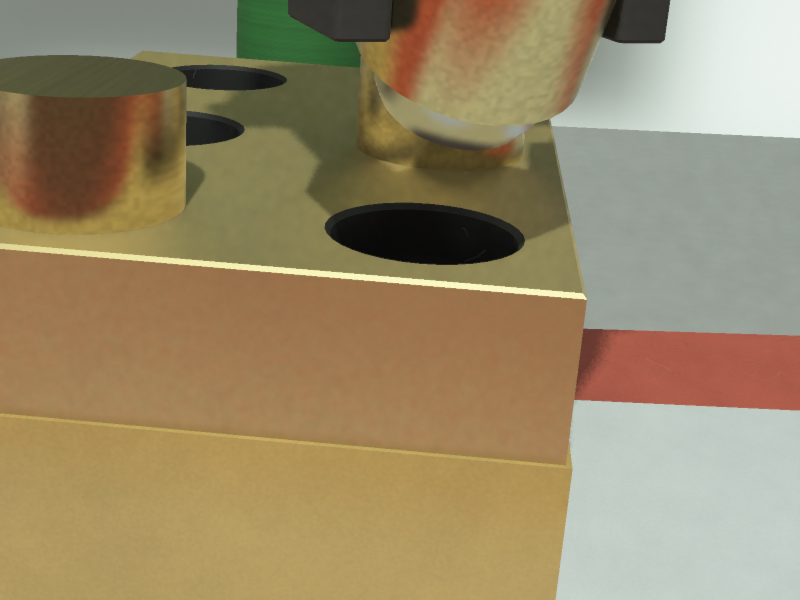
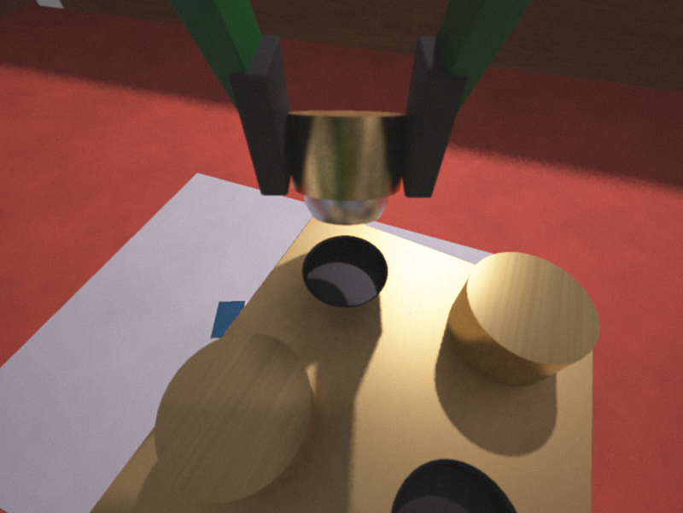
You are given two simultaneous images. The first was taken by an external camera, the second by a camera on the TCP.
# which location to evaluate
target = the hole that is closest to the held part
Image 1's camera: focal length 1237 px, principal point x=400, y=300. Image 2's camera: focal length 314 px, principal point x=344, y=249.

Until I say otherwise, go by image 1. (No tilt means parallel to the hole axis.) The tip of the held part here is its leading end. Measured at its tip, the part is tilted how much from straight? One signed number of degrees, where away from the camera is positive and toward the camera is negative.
+25°

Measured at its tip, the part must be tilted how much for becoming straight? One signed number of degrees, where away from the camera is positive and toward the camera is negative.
-25°

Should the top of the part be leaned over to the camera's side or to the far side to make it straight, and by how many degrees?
To the far side, 25 degrees.

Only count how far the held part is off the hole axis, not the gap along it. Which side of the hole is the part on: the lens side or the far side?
the lens side

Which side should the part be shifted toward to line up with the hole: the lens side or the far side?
the far side

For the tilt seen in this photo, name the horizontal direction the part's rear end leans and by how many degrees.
Right, 11°

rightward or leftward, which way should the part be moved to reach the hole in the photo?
leftward
